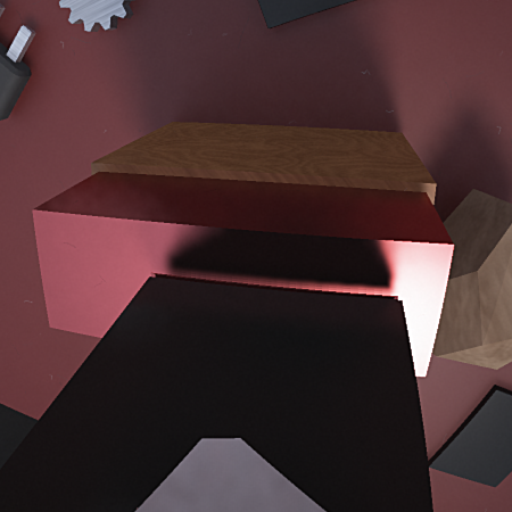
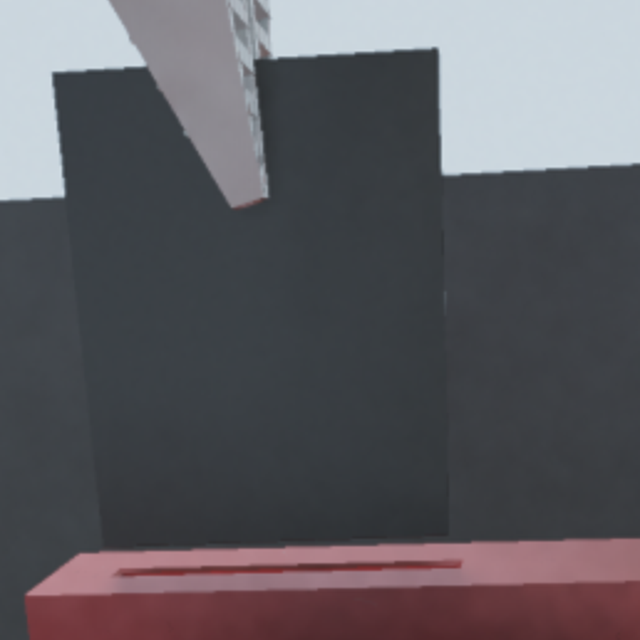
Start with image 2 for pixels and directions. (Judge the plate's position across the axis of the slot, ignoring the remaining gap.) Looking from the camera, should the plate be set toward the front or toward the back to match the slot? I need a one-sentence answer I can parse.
It should be set toward the back.

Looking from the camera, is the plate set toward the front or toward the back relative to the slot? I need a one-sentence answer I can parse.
It is set toward the front.

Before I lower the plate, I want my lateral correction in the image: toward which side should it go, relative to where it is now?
The right.
